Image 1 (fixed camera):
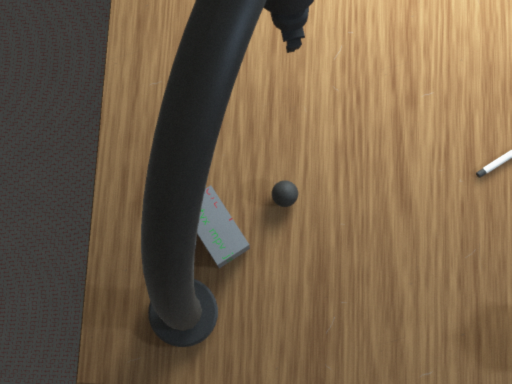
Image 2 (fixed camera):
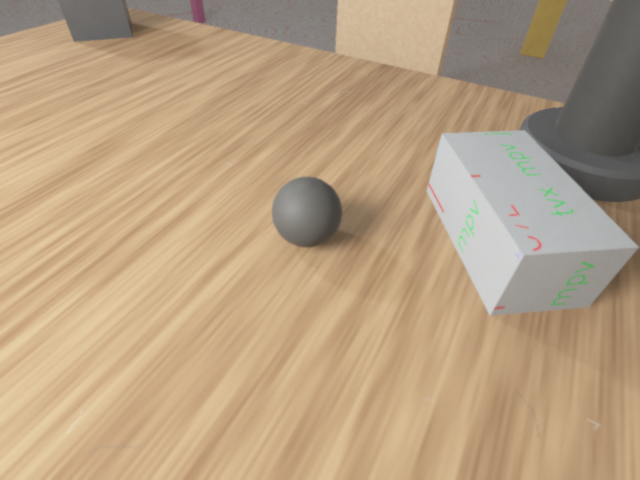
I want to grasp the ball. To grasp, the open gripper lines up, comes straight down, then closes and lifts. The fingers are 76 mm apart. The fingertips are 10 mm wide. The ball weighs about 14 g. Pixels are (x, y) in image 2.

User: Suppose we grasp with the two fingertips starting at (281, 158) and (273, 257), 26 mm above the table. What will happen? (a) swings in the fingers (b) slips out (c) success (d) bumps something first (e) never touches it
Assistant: b
